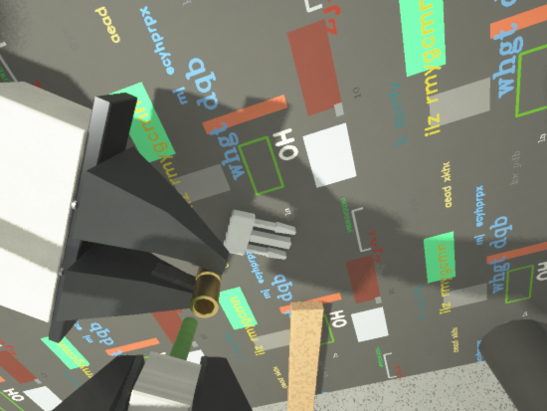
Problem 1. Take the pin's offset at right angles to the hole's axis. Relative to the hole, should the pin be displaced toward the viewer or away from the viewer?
Toward the viewer
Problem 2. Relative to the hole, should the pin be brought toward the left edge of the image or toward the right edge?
It should be brought toward the right edge.
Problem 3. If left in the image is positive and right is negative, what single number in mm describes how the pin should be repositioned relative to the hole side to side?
-4 mm
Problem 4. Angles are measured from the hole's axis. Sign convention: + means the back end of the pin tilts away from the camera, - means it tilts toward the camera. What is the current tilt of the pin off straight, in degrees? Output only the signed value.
-6.7
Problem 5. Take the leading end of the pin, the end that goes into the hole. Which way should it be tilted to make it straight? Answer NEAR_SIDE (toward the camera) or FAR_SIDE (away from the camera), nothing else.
NEAR_SIDE
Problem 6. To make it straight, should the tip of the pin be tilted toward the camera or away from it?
The tip should be tilted 6.7° toward the camera.
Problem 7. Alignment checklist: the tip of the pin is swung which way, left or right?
right
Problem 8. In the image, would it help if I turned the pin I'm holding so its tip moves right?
No
